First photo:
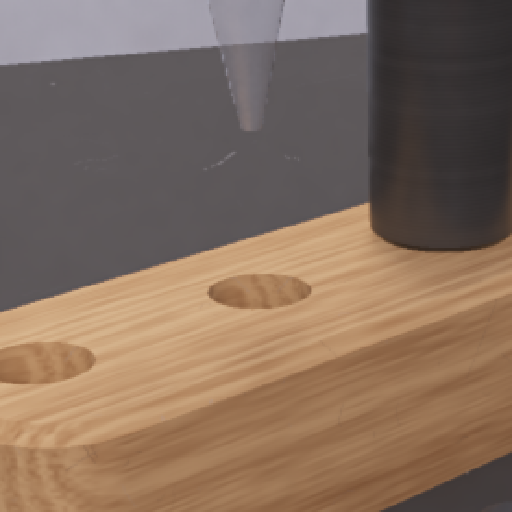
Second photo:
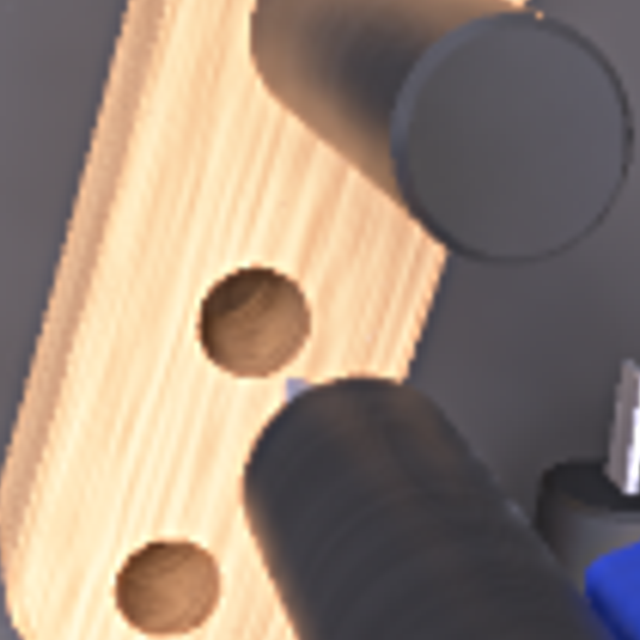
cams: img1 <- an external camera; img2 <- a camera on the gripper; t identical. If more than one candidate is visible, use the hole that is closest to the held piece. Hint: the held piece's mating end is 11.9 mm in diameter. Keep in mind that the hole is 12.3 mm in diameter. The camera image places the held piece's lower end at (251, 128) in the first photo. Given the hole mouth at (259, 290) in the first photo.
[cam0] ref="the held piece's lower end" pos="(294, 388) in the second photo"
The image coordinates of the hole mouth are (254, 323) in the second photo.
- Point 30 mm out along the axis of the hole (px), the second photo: (321, 426)
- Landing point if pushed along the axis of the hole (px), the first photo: (258, 291)
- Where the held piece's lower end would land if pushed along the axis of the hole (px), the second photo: (252, 323)
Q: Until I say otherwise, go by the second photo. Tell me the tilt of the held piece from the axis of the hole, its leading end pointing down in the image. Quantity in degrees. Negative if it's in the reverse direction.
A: 0
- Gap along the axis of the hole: 19.8 mm
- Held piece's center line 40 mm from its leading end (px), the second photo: (406, 573)
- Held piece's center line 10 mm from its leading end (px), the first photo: (247, 42)
